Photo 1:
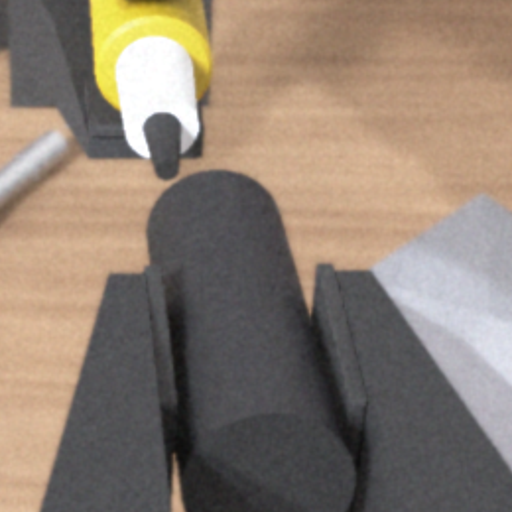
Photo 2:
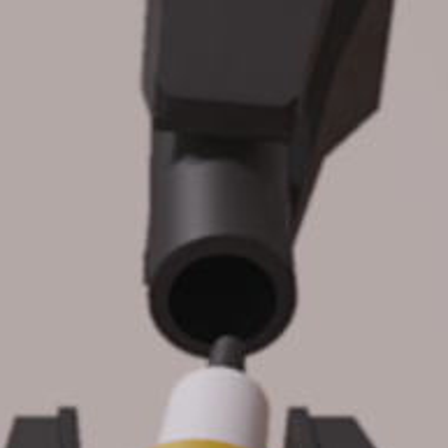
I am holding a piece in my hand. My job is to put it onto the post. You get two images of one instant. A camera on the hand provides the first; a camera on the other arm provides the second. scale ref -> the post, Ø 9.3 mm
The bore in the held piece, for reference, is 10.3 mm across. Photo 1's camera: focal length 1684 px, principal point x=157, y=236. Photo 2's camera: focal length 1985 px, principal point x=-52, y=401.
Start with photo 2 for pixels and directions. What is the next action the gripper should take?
Swing the piece's rear end 6° right, pivoting on its leading end. Shift the piece 1.4 mm right and 4.0 mm towards the camera. Then push it straight on.
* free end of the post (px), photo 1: x=167, y=170
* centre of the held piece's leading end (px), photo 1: x=213, y=229
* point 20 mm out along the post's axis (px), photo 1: x=180, y=275
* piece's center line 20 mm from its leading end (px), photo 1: x=234, y=329
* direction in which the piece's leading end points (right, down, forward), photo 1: [-0.07, -0.47, 0.88]
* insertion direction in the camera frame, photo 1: [-0.06, -0.57, 0.82]
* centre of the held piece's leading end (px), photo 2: x=222, y=300
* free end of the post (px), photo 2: x=229, y=350
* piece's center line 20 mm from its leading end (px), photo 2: x=218, y=197
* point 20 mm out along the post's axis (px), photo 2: x=247, y=236
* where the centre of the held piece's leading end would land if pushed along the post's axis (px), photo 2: x=207, y=384
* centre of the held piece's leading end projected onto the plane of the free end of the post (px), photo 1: x=202, y=157
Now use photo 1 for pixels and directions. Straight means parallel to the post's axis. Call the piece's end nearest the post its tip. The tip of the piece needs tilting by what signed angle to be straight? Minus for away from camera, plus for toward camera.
+6°
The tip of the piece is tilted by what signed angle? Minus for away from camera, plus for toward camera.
-6°
